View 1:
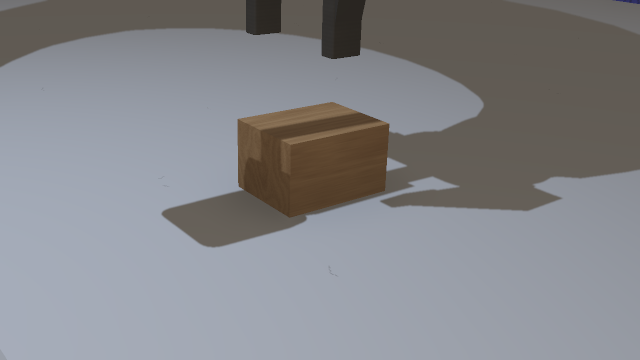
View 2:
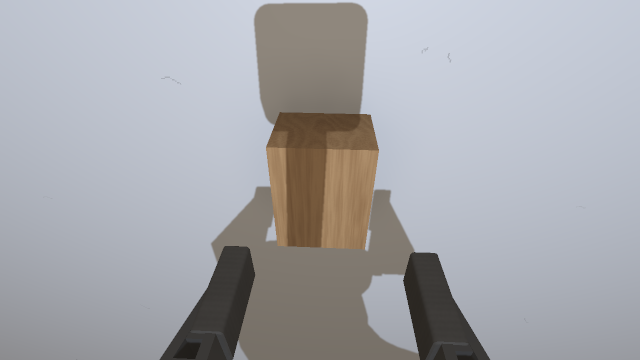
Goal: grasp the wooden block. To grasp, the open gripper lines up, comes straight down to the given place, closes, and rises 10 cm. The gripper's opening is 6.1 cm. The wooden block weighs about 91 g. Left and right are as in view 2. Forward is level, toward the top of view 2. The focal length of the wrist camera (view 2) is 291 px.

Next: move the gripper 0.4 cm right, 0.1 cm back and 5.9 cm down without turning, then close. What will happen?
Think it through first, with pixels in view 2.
Open fingertips: [284, 178] and [393, 181]
Their height above the table: 2.7 cm
Way in: a finger hits the wooden block at [269, 180].
Answer: A finger hits the wooden block on the way in.
